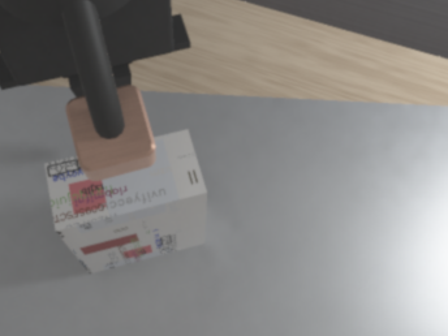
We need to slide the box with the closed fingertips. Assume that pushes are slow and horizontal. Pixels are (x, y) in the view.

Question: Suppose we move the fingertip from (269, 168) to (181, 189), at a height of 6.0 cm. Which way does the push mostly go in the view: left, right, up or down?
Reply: left

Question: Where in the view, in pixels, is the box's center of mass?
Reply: (134, 208)

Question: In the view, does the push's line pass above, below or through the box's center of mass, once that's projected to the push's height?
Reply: Through it

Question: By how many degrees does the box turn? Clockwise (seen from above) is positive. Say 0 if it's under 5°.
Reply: 0
